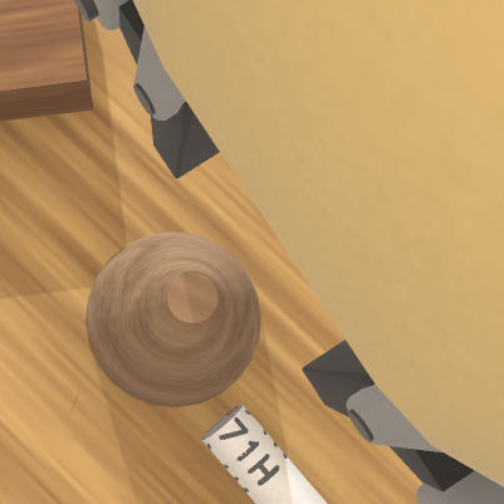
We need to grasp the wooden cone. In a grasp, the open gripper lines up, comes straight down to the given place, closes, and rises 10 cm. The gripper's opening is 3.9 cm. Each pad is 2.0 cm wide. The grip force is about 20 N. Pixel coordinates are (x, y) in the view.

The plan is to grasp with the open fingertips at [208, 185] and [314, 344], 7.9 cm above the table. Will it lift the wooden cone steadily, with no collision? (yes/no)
no
